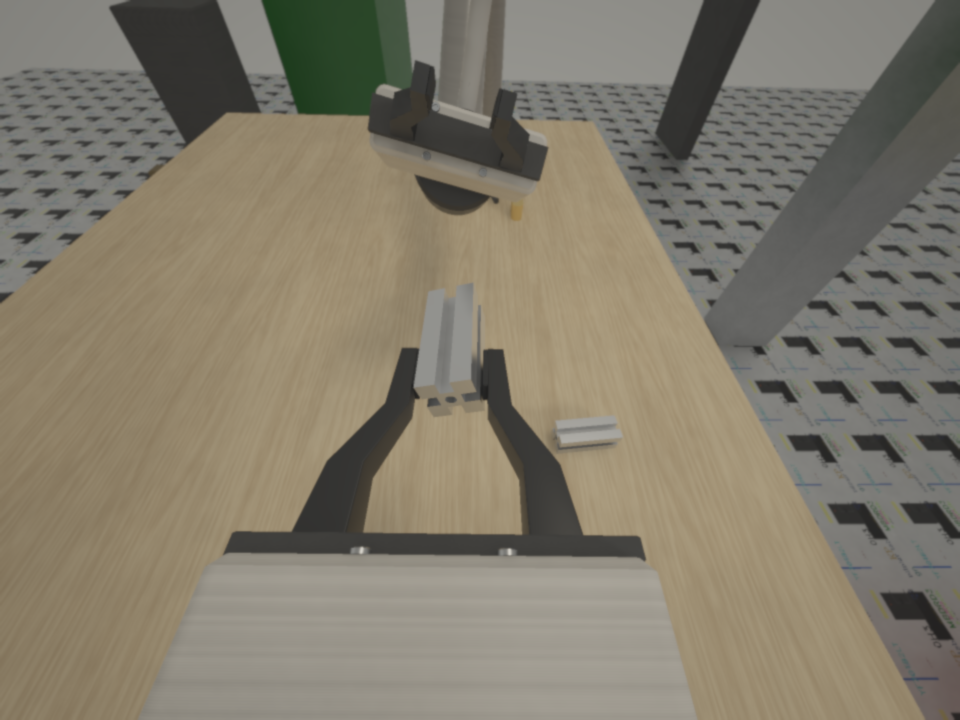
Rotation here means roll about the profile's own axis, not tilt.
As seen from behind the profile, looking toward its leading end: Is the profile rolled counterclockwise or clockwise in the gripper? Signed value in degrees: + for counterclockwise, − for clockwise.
15
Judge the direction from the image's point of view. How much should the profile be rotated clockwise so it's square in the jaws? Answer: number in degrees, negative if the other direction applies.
15
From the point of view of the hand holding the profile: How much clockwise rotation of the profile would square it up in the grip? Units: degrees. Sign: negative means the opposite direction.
15
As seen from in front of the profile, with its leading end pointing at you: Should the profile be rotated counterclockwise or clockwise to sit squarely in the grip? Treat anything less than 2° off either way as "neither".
Counterclockwise
